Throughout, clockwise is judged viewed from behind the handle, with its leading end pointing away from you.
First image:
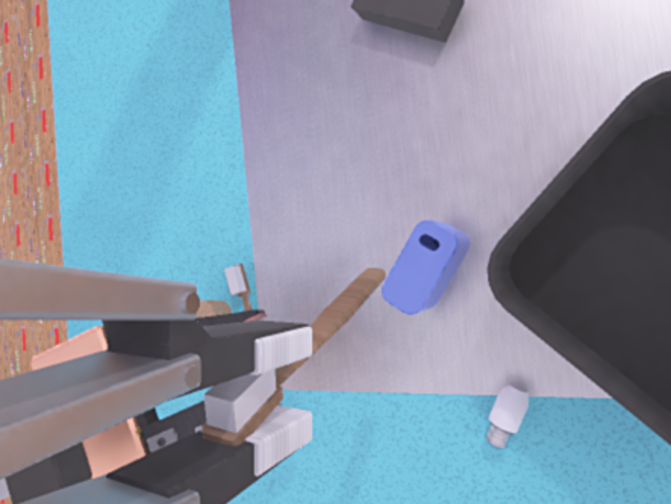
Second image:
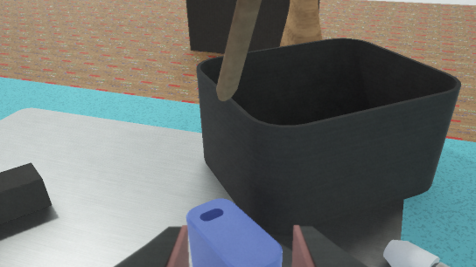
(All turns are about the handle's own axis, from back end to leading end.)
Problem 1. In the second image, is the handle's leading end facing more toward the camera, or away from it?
Away

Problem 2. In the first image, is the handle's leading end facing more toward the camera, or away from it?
Away

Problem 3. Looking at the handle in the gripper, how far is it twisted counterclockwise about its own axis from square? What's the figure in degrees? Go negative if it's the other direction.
-6
